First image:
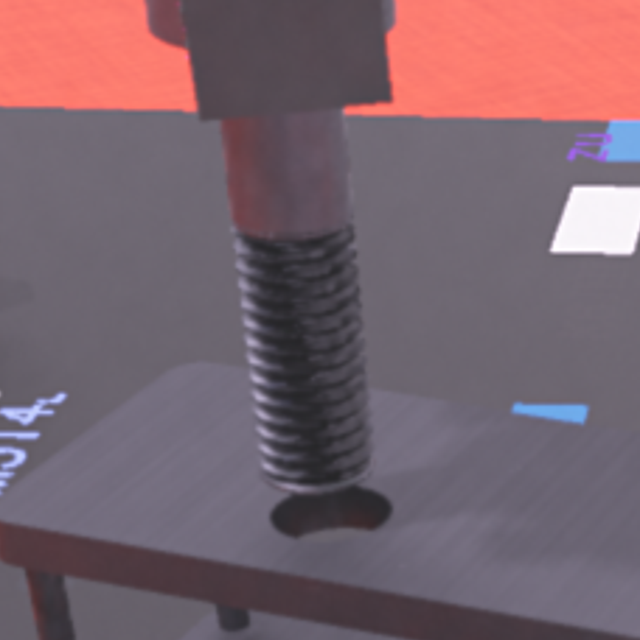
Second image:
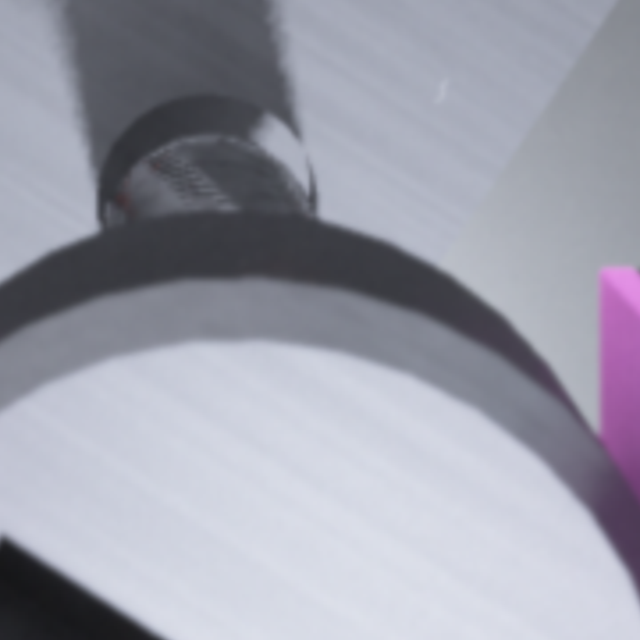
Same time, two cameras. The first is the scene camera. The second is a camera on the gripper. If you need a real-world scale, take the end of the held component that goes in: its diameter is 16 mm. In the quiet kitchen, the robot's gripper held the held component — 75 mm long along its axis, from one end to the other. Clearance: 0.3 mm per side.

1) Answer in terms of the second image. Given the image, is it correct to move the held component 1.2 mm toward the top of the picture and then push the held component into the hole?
Yes. It's already straight, so go ahead.
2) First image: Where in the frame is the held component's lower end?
(317, 471)
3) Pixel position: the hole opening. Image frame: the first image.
(331, 512)
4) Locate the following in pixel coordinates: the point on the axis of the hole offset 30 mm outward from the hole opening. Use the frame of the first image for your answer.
(306, 312)
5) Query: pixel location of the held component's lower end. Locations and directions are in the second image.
(210, 240)
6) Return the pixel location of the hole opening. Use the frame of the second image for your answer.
(206, 204)
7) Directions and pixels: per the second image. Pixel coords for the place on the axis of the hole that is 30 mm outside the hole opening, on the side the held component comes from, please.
(223, 318)
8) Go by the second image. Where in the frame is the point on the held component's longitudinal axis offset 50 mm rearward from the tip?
(225, 485)
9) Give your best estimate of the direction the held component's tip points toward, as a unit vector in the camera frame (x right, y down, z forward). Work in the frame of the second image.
[0.06, -0.08, 1.00]
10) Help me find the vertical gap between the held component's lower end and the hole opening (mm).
6.6 mm
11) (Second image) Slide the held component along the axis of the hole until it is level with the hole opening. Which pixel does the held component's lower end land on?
(207, 219)
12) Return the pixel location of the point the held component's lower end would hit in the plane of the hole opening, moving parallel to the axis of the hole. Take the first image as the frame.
(322, 514)
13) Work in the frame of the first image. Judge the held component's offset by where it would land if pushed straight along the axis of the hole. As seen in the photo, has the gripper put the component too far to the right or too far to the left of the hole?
It has put it too far to the left.
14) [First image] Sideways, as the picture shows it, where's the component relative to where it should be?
Too far left
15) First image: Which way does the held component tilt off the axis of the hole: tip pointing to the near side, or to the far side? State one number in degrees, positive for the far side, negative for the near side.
-1
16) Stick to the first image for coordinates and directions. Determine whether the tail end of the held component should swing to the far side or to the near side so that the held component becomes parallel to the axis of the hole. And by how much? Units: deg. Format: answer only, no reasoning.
near side, 1 deg
